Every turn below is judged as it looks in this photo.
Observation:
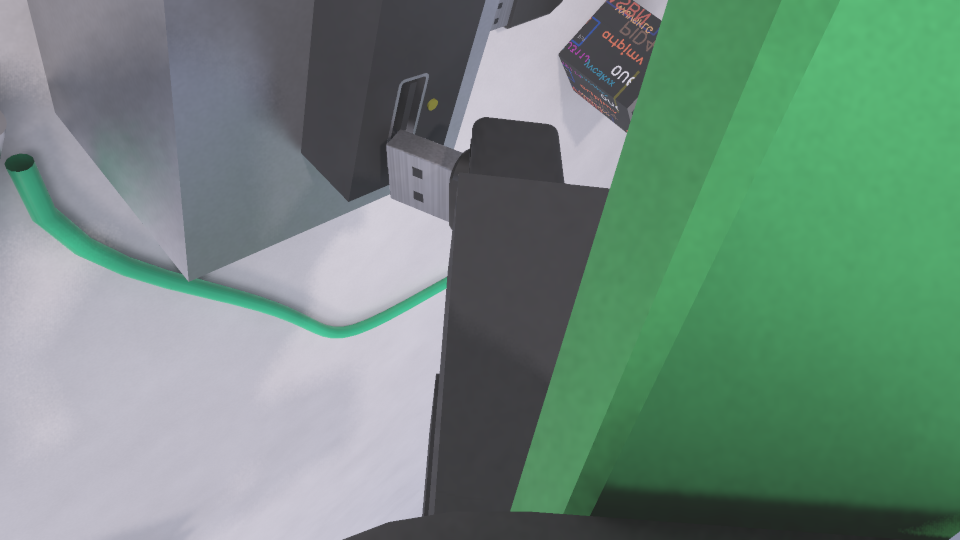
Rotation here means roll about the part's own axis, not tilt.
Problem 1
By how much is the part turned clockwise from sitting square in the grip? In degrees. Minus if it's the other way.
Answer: -9
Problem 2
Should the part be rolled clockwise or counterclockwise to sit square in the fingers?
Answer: Clockwise
